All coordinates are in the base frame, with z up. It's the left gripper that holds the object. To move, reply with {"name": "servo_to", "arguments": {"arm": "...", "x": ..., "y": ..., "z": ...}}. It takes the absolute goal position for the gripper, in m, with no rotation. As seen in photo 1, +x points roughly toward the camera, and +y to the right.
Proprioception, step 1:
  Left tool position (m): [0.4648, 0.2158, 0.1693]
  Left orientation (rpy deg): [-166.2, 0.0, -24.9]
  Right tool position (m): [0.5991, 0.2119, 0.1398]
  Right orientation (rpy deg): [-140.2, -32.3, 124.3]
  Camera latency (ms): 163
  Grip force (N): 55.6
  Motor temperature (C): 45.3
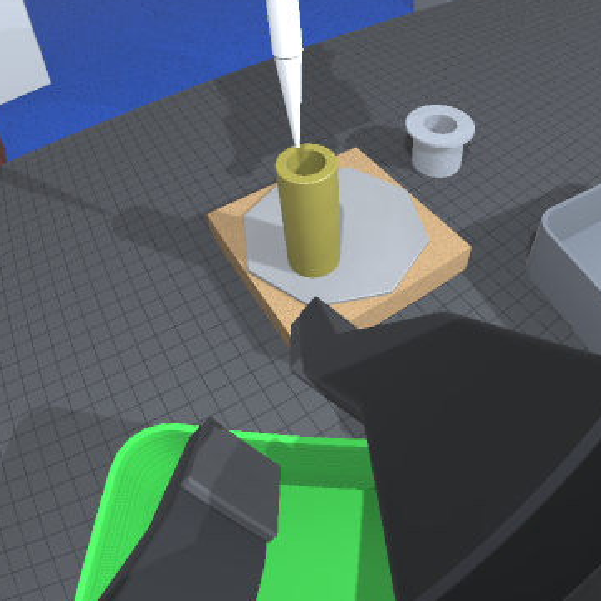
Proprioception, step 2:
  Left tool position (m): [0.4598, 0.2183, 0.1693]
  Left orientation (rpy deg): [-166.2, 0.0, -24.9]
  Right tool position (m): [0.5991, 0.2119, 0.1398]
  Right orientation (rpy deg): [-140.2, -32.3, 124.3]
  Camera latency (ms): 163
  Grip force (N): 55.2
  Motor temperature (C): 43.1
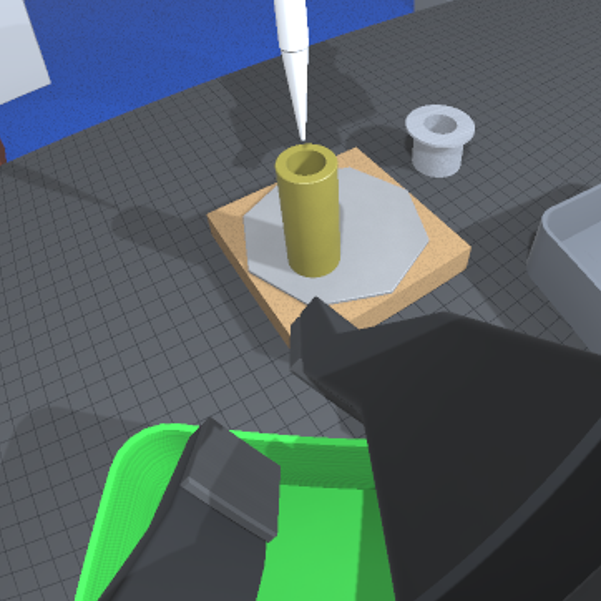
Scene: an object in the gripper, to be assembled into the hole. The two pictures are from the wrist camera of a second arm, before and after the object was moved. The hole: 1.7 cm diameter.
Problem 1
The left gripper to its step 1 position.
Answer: {"name": "servo_to", "arguments": {"arm": "left", "x": 0.4648, "y": 0.2158, "z": 0.1693}}

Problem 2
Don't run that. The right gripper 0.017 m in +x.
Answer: {"name": "servo_to", "arguments": {"arm": "right", "x": 0.6161, "y": 0.2119, "z": 0.1398}}
